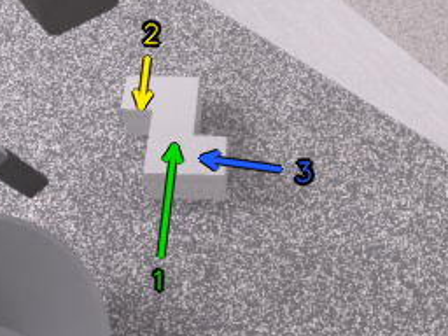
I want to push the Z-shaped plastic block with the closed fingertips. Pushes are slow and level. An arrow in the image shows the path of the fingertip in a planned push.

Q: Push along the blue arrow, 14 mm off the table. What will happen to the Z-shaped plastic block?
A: It slides, and turns clockwise by about 15° (seen from above).
